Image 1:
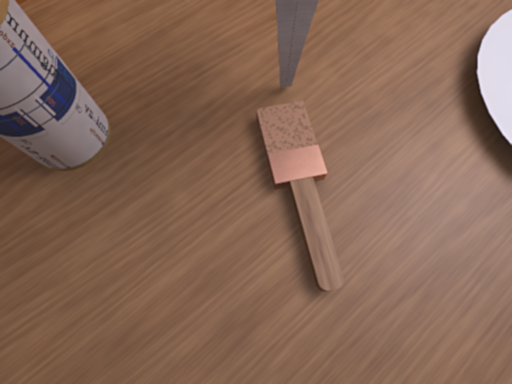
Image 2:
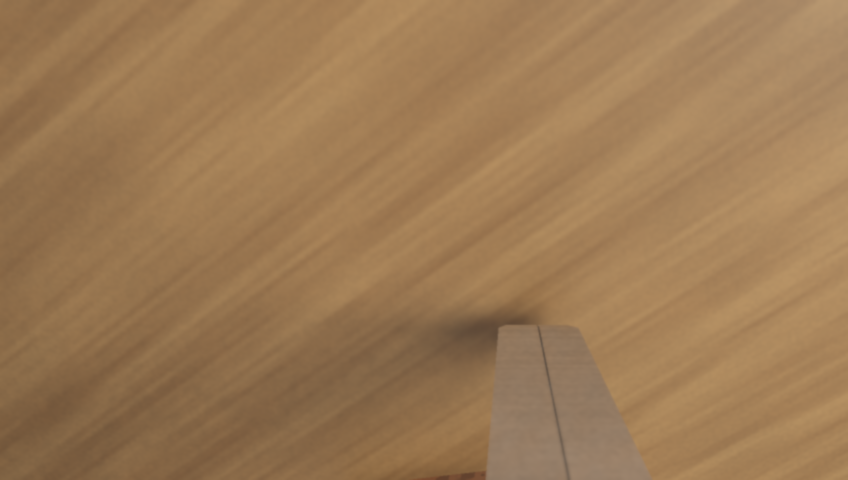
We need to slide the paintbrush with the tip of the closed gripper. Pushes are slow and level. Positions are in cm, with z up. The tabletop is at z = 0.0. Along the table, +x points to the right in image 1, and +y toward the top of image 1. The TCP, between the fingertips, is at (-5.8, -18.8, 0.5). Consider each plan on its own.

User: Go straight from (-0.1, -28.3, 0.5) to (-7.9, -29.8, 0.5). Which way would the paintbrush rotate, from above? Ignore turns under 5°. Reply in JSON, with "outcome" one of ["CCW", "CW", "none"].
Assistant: {"outcome": "CW"}

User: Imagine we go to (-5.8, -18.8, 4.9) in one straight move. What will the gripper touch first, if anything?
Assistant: Nothing

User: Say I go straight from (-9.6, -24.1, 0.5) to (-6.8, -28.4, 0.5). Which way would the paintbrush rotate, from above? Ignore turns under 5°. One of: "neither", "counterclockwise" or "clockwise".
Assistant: neither

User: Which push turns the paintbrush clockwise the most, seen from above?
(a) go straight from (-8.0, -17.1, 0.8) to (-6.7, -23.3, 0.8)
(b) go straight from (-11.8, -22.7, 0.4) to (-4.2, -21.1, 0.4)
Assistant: (b)

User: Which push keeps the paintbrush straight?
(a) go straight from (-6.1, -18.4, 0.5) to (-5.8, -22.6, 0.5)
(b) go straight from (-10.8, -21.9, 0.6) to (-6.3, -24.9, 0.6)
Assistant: (a)

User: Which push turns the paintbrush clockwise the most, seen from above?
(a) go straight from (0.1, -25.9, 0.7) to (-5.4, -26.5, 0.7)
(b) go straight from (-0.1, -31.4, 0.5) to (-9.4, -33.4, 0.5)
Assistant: (b)

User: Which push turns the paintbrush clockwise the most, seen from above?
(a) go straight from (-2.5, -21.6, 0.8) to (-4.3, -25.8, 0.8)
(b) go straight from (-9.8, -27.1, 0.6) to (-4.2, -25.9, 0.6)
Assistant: (b)

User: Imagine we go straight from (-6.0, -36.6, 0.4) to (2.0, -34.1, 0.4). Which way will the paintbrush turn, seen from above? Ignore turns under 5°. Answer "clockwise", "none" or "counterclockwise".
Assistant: counterclockwise
